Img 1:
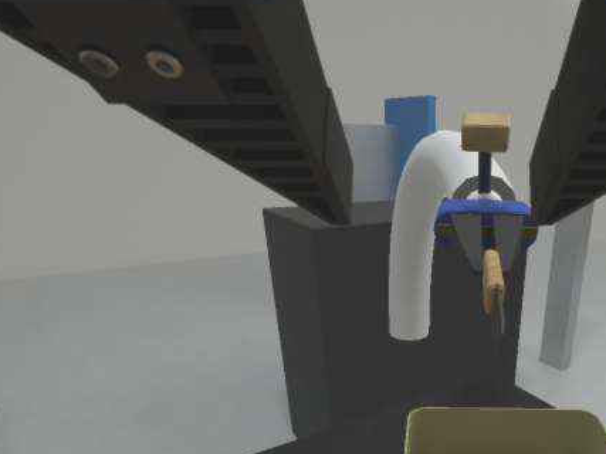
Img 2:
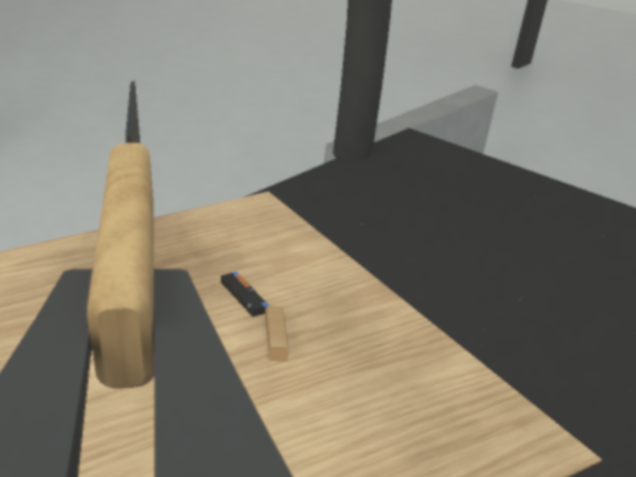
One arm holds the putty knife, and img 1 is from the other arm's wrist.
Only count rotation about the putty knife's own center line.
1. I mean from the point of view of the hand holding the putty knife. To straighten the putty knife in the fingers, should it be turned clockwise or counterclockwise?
Clockwise
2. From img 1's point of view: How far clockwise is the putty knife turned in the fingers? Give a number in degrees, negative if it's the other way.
+4
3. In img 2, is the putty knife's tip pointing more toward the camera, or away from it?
Away
